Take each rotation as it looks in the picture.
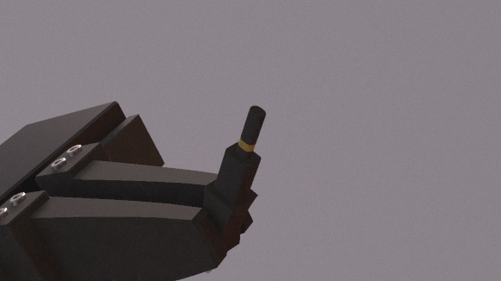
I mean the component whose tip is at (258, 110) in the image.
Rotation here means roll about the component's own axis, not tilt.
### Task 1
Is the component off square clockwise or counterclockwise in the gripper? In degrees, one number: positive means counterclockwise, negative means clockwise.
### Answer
-15
